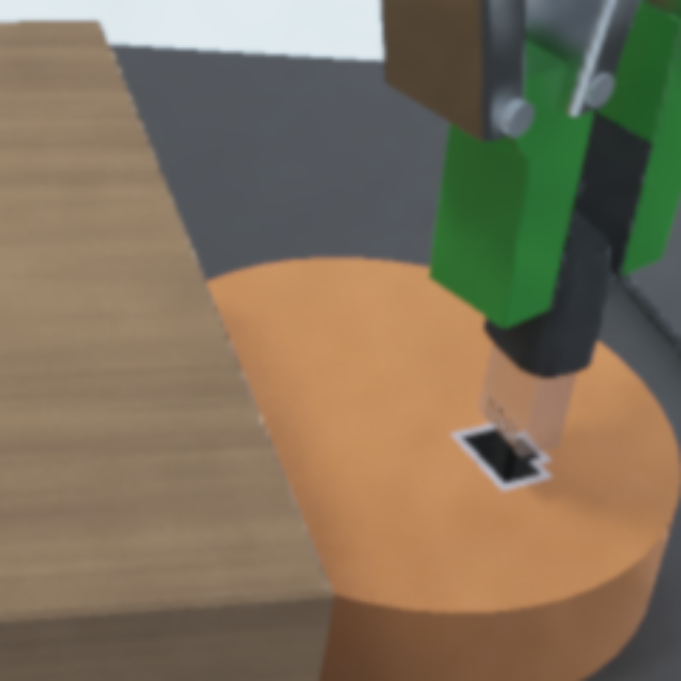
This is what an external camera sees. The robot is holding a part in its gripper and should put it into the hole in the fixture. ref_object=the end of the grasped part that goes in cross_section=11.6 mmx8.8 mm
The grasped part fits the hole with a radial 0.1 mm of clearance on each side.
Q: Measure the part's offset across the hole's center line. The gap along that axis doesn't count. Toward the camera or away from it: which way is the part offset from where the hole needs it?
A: Toward

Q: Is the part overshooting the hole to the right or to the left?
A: right

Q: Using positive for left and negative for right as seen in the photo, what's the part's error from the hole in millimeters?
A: -1.4 mm
